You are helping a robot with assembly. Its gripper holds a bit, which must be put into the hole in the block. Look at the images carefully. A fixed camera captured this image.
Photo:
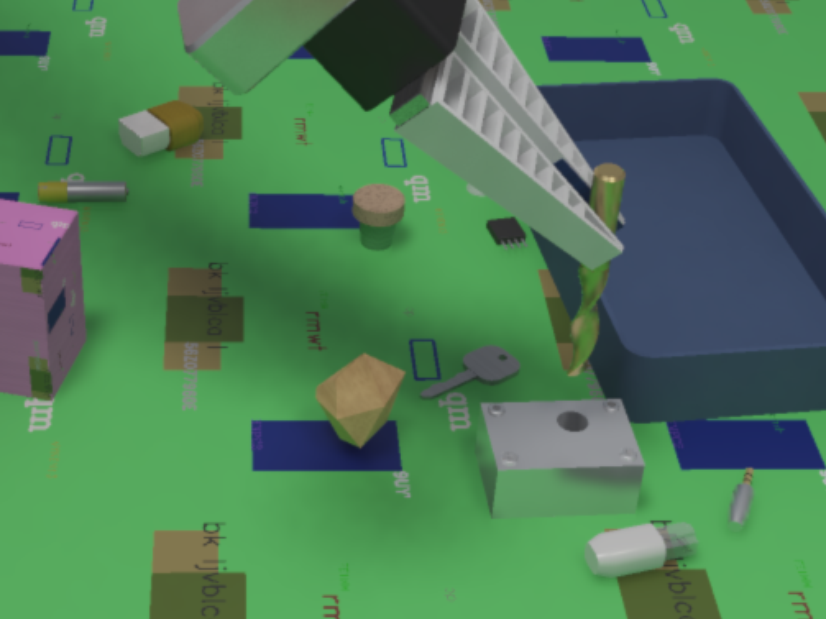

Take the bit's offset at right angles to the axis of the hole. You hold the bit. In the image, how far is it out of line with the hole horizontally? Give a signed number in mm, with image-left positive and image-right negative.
+1.4 mm
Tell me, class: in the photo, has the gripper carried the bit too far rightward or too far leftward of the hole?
It has carried it too far leftward.
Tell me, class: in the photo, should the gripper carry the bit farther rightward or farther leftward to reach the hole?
It should carry it farther rightward.
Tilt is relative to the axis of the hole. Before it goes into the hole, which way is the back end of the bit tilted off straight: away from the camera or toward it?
The back end is tilted 2.3° toward the camera.
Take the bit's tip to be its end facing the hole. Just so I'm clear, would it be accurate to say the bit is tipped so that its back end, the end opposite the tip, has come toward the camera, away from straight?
Yes
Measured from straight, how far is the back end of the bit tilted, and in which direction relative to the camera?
2.3°, toward the camera
